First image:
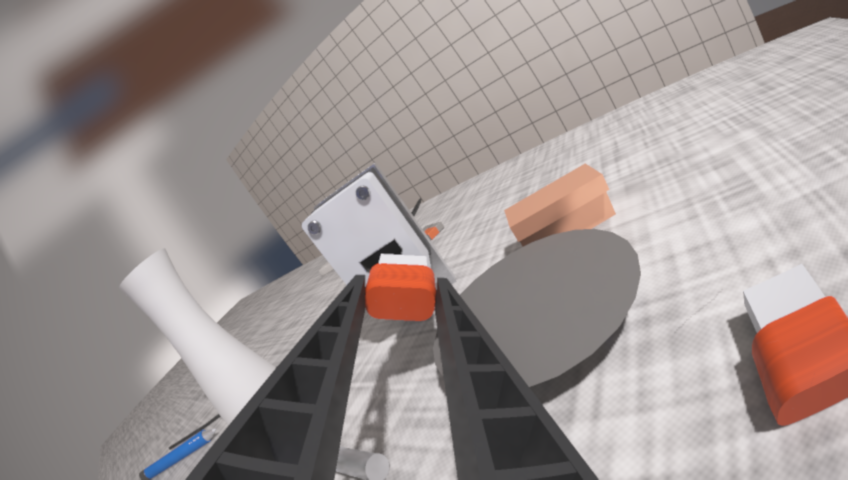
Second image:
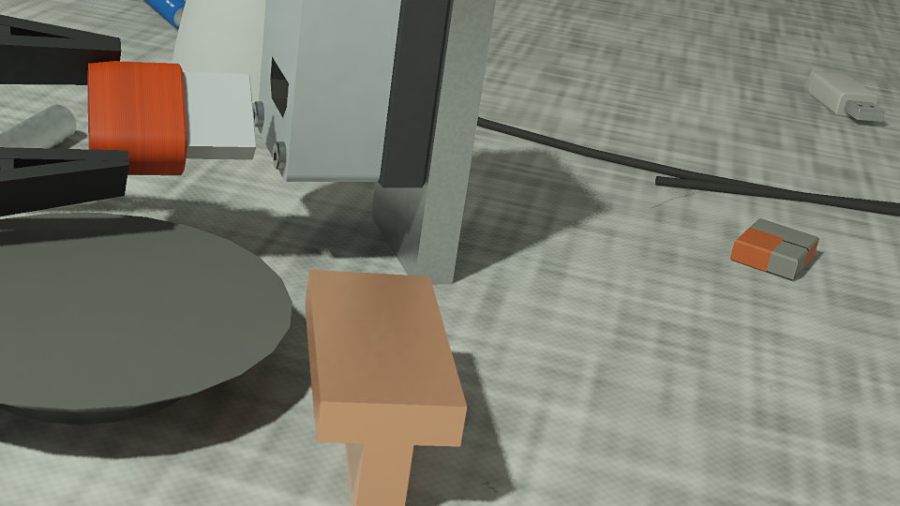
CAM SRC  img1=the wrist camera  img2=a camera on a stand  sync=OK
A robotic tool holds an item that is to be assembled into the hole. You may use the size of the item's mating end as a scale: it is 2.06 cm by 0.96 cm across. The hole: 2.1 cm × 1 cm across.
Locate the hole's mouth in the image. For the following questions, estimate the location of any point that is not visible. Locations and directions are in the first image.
(382, 258)
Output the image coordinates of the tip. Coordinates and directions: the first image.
(403, 264)
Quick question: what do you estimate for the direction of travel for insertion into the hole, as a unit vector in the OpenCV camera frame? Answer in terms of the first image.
[-0.04, -0.30, 0.95]
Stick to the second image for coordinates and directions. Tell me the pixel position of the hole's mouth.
(278, 88)
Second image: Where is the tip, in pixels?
(250, 121)
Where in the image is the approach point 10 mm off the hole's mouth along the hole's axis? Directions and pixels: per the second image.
(238, 87)
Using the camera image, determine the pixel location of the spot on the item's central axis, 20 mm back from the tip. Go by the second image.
(165, 119)
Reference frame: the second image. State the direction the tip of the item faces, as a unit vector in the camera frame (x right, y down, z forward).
[0.95, -0.01, 0.31]
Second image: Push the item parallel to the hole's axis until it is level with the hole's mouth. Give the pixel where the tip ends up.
(283, 121)
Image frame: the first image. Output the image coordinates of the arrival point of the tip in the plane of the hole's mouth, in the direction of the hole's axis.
(403, 258)
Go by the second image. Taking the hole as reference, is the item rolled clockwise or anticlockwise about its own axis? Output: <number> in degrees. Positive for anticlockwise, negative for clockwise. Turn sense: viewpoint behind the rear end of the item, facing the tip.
-37
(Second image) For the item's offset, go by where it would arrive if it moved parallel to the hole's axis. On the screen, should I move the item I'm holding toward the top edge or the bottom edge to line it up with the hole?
top
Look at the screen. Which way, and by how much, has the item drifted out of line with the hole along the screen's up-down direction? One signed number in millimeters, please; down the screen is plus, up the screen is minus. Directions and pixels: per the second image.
+8.0 mm
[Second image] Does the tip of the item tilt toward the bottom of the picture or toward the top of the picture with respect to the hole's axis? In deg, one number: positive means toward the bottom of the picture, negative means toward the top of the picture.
0
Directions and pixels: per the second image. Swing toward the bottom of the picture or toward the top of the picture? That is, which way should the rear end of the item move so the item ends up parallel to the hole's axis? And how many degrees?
0 deg
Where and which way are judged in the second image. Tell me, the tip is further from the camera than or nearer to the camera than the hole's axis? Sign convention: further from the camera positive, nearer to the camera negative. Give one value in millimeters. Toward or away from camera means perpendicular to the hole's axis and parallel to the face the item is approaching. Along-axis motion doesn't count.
-6.0
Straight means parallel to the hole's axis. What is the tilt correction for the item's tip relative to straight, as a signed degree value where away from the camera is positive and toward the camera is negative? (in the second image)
+2°
